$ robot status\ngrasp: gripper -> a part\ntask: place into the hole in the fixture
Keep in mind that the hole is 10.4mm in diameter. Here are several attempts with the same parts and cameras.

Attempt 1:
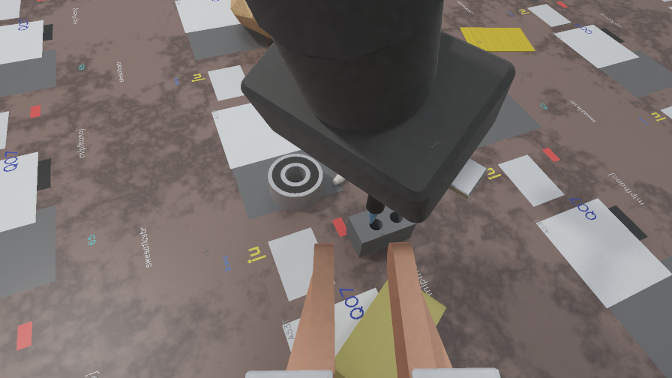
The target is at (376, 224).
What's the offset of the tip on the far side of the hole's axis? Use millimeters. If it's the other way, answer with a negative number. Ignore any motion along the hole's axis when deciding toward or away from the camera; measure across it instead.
-9
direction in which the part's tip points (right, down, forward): [-0.05, 0.59, 0.81]
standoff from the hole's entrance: 14 mm

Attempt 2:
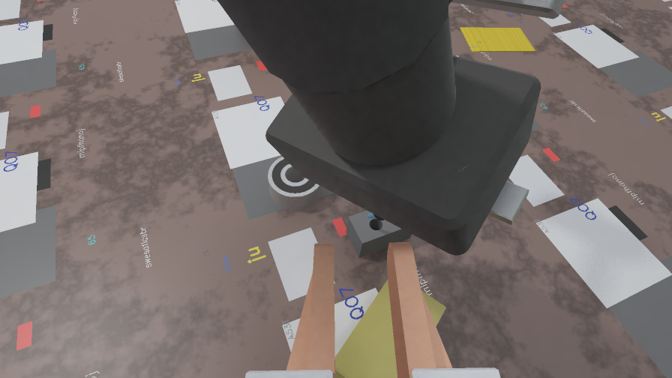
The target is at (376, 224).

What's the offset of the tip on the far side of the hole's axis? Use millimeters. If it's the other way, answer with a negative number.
-5
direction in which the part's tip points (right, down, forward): [-0.32, 0.25, 0.92]
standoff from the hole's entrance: 15 mm

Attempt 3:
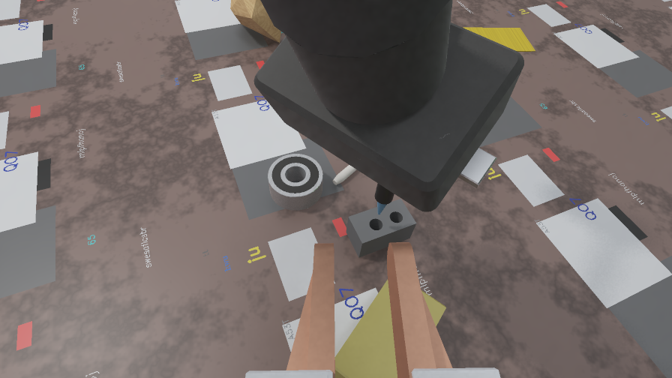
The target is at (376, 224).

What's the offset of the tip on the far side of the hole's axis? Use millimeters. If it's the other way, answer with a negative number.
0
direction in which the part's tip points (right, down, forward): [-0.05, 0.59, 0.81]
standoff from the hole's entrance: 16 mm

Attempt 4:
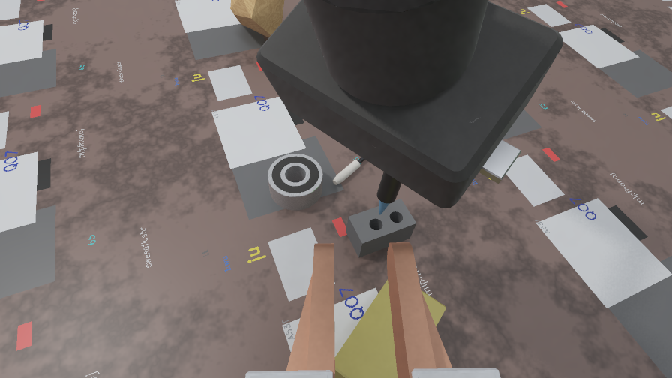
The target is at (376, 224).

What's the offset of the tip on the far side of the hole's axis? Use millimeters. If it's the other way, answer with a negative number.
-8
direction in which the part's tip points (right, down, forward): [-0.09, 0.59, 0.80]
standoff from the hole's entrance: 28 mm

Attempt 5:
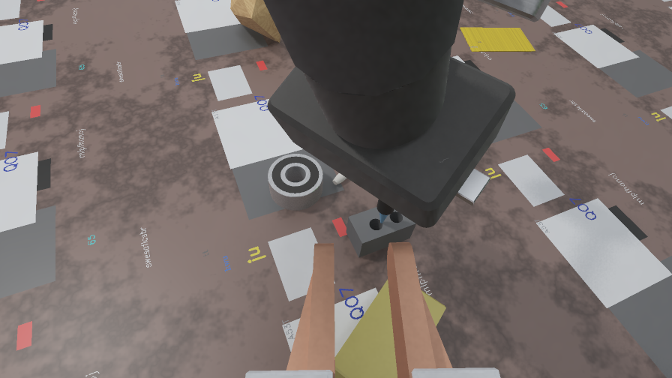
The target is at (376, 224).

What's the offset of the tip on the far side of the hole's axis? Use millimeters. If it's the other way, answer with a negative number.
3
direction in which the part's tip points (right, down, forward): [-0.03, 0.56, 0.83]
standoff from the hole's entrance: 1 mm

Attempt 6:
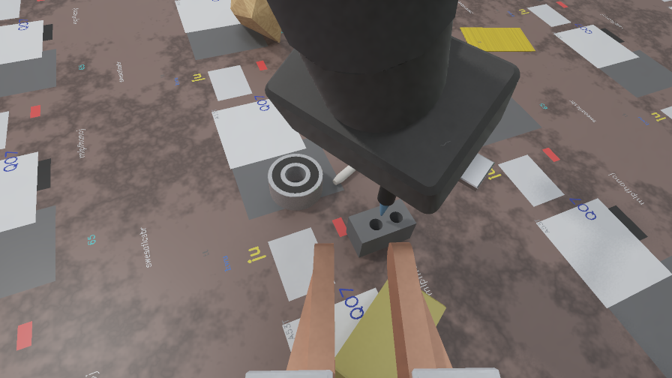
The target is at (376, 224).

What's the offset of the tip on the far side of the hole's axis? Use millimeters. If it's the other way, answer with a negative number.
4
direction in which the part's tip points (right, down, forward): [-0.05, 0.59, 0.81]
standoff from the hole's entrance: 8 mm

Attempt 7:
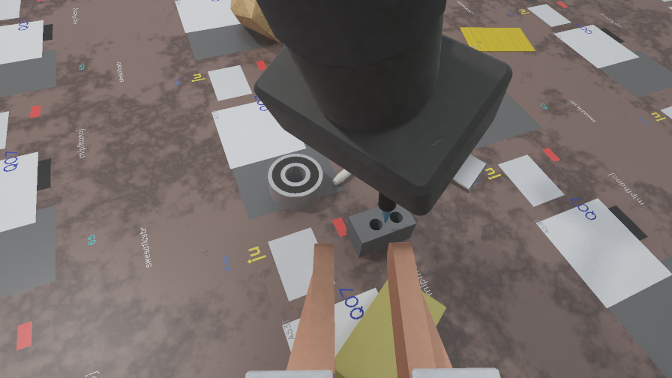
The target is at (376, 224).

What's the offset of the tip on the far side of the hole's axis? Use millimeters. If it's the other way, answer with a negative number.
-1
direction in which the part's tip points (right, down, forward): [0.05, 0.63, 0.78]
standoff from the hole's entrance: 10 mm

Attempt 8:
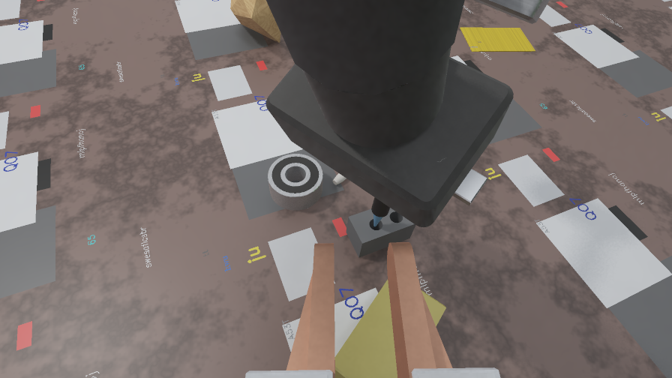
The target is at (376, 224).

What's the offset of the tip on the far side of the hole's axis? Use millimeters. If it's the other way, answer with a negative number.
-1
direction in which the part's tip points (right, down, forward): [-0.09, 0.60, 0.79]
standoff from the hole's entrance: 0 mm
